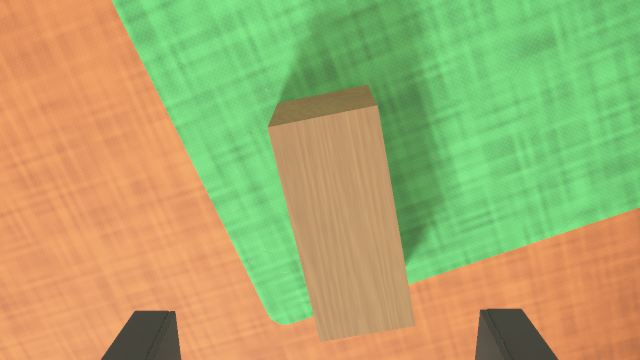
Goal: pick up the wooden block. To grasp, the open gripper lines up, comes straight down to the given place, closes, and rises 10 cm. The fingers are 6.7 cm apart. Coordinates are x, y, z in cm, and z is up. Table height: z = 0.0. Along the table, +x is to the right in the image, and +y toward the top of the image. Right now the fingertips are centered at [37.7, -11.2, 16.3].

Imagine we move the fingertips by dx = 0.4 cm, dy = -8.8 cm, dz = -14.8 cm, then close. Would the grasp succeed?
No
